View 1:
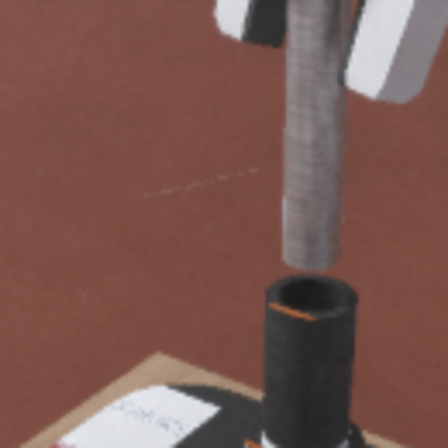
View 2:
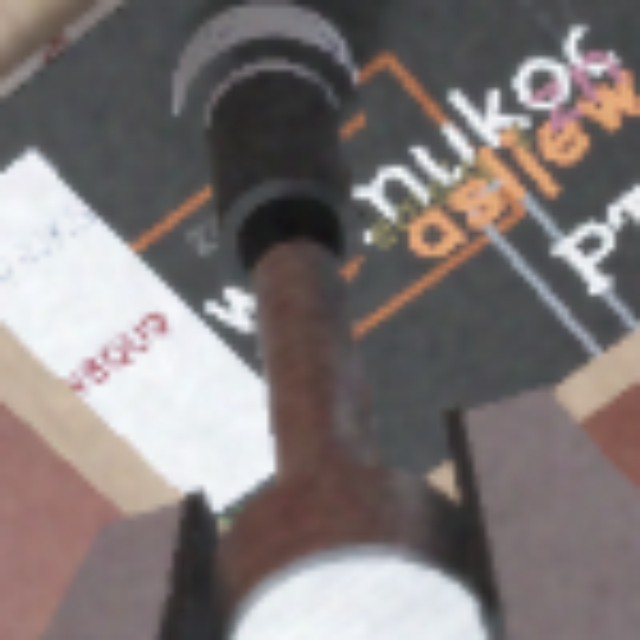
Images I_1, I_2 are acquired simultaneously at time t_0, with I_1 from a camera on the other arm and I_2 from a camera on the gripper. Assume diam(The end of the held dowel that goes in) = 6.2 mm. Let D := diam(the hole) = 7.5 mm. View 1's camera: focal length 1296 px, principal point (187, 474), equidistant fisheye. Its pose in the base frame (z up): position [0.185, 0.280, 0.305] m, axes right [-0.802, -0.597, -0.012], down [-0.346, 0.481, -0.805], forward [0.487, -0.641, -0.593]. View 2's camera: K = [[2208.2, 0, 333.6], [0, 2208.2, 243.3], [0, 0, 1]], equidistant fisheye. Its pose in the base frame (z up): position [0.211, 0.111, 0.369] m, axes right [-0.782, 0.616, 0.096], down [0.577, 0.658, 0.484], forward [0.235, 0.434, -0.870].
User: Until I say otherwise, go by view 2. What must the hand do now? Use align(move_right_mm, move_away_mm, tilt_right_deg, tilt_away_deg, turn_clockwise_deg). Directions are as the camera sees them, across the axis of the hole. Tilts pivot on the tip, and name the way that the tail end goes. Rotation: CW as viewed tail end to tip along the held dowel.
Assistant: align(0.0, -0.3, 0, 0, 0)
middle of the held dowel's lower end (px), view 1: (311, 257)
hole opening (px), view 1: (311, 295)
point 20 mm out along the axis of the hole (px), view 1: (318, 121)
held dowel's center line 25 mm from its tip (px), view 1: (318, 30)
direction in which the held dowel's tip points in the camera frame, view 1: [0.01, 0.80, 0.59]
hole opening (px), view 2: (291, 243)
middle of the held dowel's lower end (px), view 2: (297, 281)
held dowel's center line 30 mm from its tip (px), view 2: (343, 555)
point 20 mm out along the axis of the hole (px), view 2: (317, 404)
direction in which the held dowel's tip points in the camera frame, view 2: [-0.10, -0.48, 0.87]
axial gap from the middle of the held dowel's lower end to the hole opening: 4.7 mm
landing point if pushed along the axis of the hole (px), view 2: (292, 246)
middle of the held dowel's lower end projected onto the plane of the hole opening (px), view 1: (309, 296)
